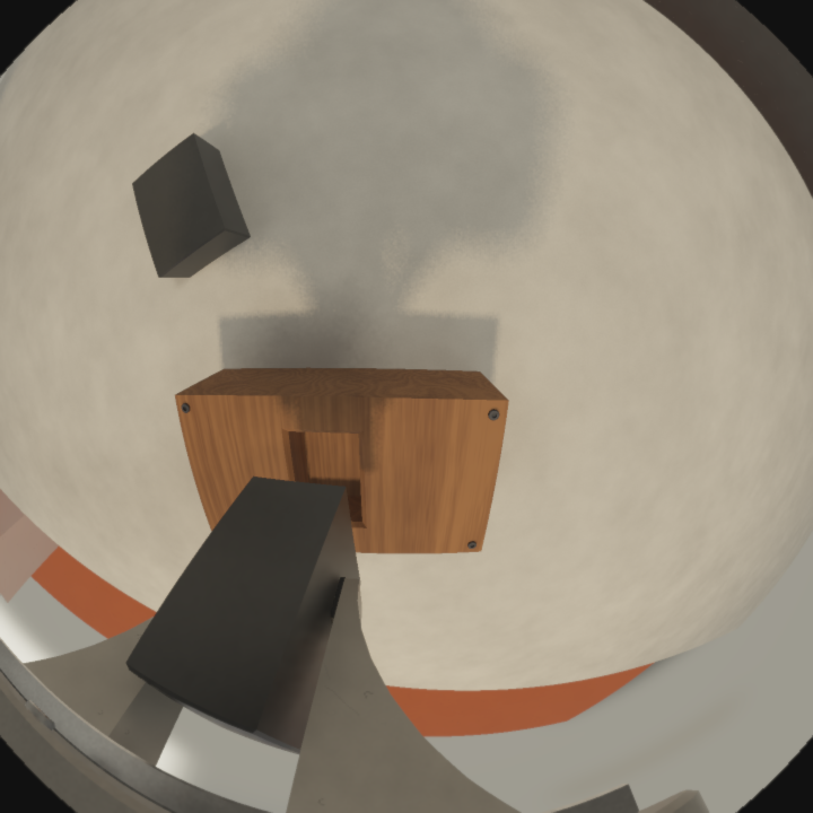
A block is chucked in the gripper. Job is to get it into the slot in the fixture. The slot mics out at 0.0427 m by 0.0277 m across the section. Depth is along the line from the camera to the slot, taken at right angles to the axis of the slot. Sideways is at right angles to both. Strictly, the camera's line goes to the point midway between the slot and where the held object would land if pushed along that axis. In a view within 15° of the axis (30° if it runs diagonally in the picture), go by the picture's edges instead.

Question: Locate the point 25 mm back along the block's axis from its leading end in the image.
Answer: (282, 602)
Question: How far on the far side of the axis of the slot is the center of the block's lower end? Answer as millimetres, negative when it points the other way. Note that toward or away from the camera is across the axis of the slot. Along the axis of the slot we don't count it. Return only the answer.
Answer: -6
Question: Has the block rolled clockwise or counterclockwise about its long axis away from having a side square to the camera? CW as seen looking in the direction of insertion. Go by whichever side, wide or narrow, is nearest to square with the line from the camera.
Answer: counterclockwise
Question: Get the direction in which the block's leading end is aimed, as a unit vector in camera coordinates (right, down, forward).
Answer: [0.09, -0.41, 0.91]
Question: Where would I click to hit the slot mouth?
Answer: (325, 482)
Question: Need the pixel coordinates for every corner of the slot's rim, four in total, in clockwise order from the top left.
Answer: (286, 433), (358, 435), (362, 524), (300, 520)
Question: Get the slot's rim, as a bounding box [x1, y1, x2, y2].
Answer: [286, 433, 362, 524]
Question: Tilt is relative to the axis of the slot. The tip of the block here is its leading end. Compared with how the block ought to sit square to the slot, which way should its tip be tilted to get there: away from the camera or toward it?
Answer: Away from the camera
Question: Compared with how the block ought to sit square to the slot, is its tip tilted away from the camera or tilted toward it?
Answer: Toward it
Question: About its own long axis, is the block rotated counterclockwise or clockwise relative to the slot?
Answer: counterclockwise
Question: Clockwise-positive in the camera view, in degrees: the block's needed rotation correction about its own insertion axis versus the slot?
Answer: 1.7°
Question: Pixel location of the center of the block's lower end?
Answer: (311, 535)
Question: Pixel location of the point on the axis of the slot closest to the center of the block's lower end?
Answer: (304, 547)
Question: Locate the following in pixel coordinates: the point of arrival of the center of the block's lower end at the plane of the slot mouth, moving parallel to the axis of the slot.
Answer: (332, 471)
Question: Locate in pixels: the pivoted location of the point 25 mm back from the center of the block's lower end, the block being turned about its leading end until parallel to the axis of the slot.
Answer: (291, 600)
